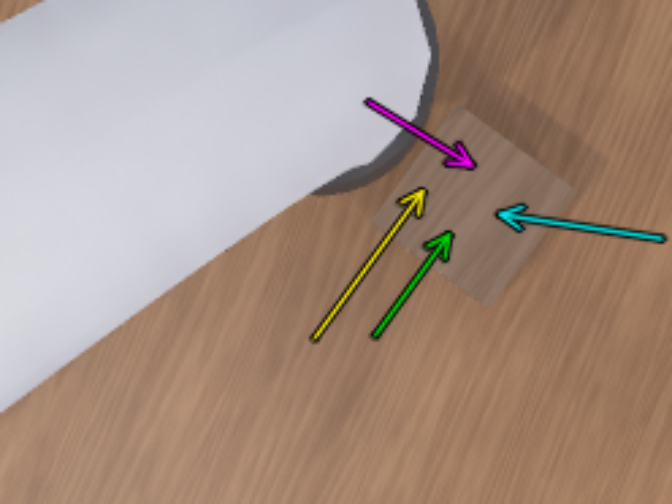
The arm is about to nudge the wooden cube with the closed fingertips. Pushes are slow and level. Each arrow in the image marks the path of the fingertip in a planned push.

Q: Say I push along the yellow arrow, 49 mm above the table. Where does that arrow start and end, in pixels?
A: From (314, 338) to (422, 191)

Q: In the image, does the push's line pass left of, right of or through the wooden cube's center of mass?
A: Left of it

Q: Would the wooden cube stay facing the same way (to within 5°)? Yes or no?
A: No
